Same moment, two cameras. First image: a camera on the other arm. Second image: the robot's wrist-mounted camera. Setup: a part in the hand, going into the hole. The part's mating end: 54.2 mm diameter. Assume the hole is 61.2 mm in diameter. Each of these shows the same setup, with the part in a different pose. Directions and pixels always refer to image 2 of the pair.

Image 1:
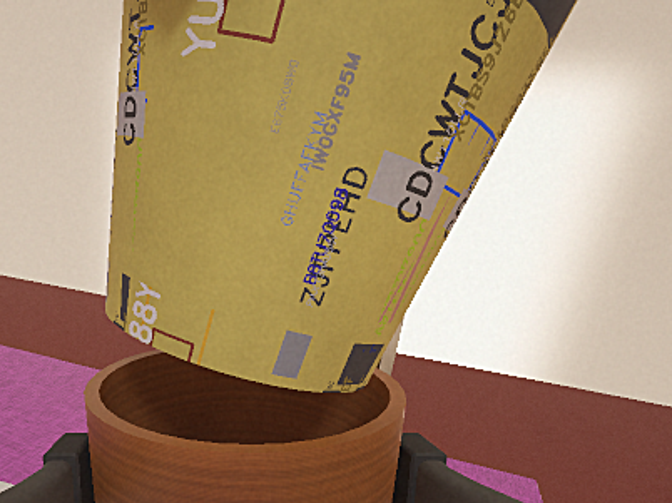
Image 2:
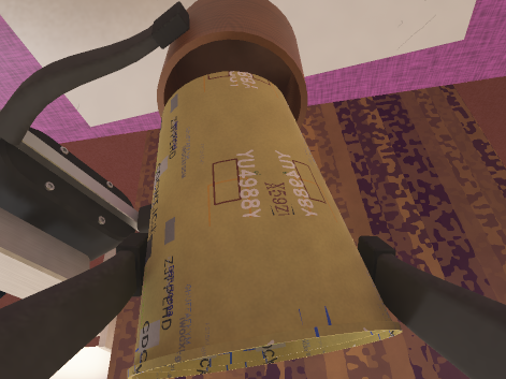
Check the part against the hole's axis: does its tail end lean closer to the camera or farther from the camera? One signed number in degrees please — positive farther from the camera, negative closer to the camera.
11.5
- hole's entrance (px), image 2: [232, 109]
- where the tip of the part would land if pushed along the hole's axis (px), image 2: [226, 109]

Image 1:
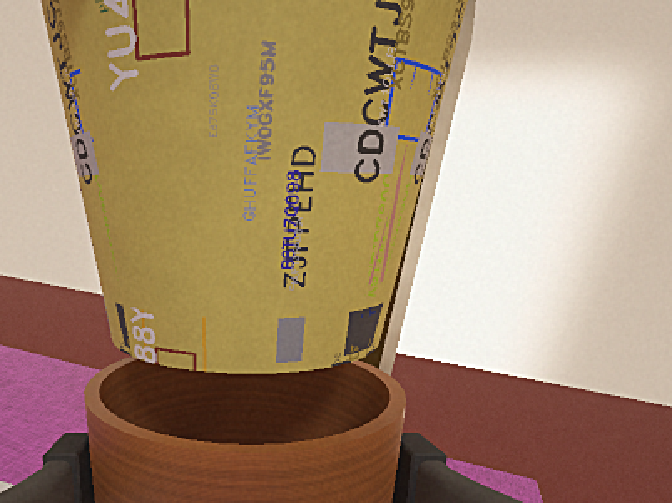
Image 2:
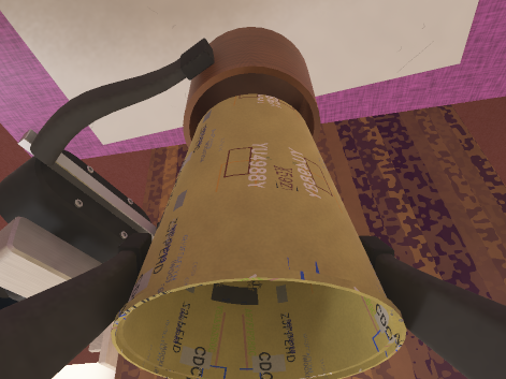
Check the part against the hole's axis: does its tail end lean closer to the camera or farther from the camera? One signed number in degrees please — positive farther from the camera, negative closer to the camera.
0.0
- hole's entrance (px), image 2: [251, 133]
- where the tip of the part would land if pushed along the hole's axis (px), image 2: [251, 133]

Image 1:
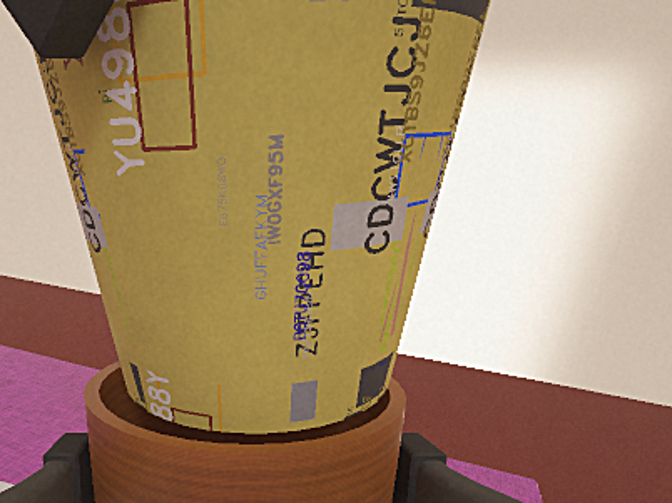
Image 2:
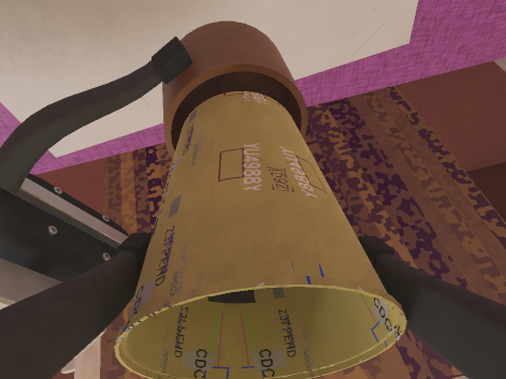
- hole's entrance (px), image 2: [237, 135]
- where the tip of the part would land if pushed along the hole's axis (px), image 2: [237, 140]
